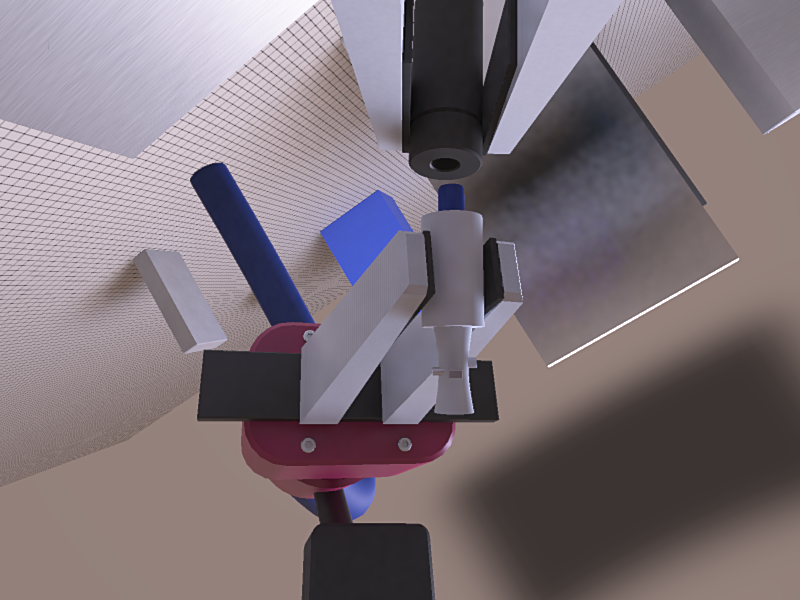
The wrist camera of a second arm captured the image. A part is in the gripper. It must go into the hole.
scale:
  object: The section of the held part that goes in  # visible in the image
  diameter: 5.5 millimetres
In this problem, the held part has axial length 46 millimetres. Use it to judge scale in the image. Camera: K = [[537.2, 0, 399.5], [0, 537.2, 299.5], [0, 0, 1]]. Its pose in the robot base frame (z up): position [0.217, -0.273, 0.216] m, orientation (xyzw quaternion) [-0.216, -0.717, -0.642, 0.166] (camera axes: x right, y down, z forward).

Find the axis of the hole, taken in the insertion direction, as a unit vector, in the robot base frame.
[-0.53, 0.13, -0.83]
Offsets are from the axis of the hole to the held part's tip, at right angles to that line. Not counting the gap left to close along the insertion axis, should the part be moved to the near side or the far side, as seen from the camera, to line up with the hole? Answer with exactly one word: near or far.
near
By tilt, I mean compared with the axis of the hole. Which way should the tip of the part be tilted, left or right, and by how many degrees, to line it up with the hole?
Right, 2 degrees
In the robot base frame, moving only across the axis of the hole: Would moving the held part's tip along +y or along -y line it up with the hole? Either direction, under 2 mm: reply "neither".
-y
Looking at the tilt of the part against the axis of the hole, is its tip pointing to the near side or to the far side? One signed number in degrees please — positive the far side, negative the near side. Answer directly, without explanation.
-7
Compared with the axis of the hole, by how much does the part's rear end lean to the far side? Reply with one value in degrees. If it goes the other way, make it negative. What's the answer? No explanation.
7
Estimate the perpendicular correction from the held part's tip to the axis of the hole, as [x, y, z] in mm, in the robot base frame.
[0.8, -3.2, -1.0]
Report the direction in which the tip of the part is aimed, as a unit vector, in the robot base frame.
[-0.51, 0.01, -0.86]
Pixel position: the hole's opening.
x=445, y=165
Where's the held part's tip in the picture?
x=450, y=187
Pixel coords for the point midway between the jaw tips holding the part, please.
x=464, y=263
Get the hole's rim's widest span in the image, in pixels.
28 px
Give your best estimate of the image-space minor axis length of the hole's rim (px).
13 px
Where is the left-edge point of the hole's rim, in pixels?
x=431, y=165
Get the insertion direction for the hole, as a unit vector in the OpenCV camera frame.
[0.04, -0.98, 0.21]
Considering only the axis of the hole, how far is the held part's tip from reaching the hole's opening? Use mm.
3.4 mm
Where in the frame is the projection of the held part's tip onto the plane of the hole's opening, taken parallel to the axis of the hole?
x=451, y=172
